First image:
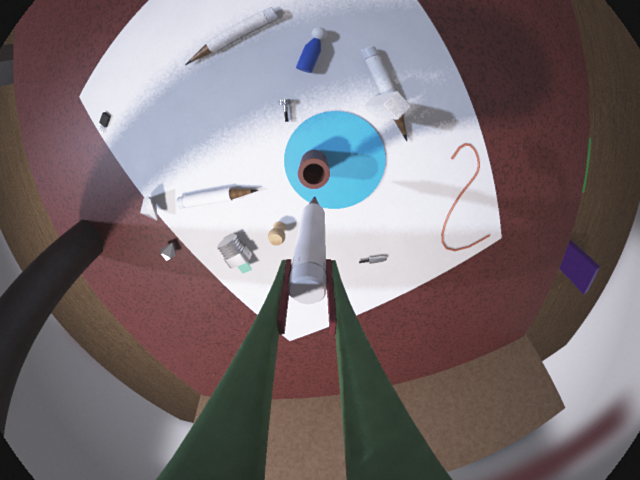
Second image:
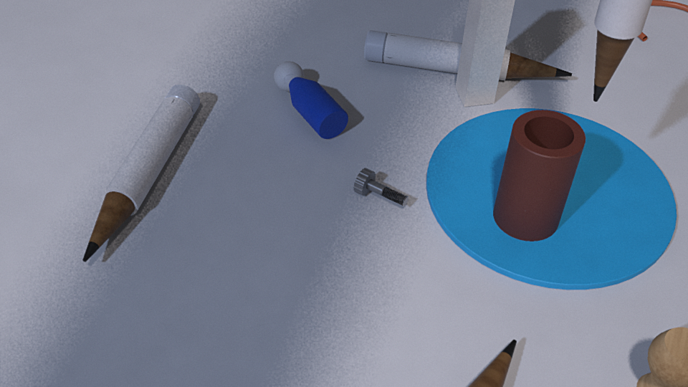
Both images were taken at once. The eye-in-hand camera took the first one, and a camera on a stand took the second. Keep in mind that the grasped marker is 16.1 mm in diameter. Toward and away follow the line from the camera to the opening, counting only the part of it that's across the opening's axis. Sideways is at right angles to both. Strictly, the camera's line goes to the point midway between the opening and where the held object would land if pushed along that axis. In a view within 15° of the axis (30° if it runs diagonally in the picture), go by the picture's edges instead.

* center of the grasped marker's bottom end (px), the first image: (314, 197)
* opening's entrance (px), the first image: (313, 174)
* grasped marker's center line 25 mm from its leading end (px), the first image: (313, 209)
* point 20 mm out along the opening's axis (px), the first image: (313, 180)
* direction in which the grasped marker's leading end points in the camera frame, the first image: [0.01, -0.52, 0.86]
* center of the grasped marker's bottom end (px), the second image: (595, 100)
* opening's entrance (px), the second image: (549, 132)
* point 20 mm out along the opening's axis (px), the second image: (560, 92)
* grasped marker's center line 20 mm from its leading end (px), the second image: (608, 56)
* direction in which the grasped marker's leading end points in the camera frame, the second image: [-0.01, 0.68, 0.73]
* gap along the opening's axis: 23 mm
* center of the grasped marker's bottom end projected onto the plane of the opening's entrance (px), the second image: (580, 146)
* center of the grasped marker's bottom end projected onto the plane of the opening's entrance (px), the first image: (314, 188)
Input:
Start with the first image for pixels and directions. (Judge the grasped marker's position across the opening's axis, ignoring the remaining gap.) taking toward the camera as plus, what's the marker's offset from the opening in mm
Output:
-13 mm
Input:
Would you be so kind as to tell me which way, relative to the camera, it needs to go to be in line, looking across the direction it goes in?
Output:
Toward the camera
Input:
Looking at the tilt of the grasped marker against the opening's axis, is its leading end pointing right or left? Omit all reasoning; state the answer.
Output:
right
